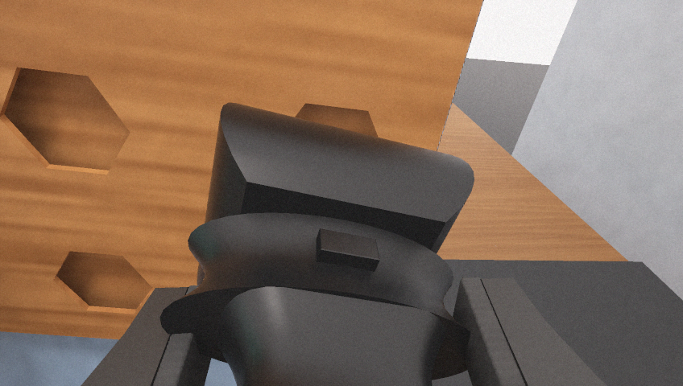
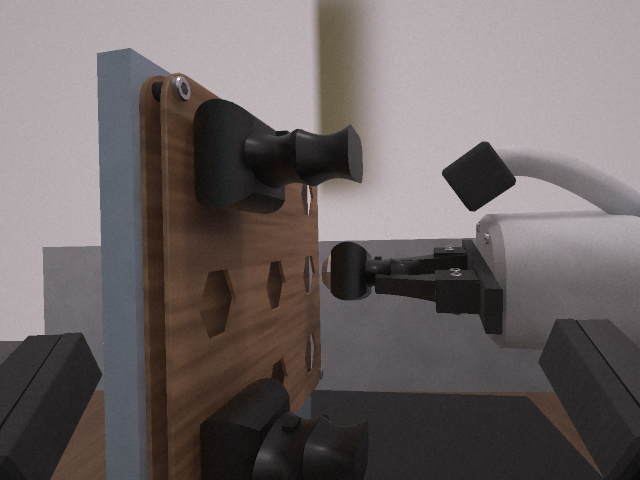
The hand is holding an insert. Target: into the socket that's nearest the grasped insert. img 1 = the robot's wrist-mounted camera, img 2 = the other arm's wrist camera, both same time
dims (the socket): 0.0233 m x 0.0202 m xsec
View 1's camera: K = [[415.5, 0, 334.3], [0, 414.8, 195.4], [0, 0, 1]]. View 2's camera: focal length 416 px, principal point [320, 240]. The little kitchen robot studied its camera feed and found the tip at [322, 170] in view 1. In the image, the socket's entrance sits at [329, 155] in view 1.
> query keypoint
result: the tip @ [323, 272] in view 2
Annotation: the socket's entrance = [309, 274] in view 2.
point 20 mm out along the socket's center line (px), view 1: [331, 215]
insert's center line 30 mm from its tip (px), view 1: [330, 299]
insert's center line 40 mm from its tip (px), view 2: [400, 272]
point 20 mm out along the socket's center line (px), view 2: [345, 274]
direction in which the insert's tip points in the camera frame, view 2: [-0.98, 0.02, 0.22]
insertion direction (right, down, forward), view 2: [-0.97, 0.02, 0.25]
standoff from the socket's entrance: 8 mm
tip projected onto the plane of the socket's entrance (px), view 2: [308, 272]
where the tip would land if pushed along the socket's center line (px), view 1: [322, 148]
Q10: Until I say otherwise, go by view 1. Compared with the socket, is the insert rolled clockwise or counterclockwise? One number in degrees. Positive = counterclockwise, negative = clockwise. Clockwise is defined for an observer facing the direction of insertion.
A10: -8
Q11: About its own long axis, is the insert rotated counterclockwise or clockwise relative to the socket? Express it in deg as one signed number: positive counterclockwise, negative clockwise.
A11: -8
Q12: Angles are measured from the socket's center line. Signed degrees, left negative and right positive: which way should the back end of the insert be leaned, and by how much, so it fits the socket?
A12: -2°
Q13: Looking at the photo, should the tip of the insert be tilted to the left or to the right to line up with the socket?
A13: To the right.
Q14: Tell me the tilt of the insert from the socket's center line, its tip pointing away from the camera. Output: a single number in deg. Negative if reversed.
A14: 0
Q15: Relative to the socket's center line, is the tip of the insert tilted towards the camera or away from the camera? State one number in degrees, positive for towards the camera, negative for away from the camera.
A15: 0
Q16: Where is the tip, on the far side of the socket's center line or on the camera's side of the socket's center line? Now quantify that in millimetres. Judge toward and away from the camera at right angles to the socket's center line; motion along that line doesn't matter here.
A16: camera's side, 1 mm
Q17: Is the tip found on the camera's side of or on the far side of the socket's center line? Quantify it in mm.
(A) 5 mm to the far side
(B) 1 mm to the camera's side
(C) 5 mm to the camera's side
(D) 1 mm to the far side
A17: B
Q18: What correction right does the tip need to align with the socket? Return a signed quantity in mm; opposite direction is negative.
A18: 1
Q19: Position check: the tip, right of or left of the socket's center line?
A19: left
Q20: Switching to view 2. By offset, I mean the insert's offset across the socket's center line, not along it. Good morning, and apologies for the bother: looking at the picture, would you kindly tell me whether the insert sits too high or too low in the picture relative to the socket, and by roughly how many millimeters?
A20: Too high, by 1 mm
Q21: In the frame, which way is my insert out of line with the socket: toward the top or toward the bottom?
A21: top
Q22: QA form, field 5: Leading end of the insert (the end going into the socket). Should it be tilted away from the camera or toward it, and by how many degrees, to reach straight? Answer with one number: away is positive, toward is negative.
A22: 2°
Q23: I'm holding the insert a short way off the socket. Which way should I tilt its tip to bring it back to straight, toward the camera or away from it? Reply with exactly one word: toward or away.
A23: away
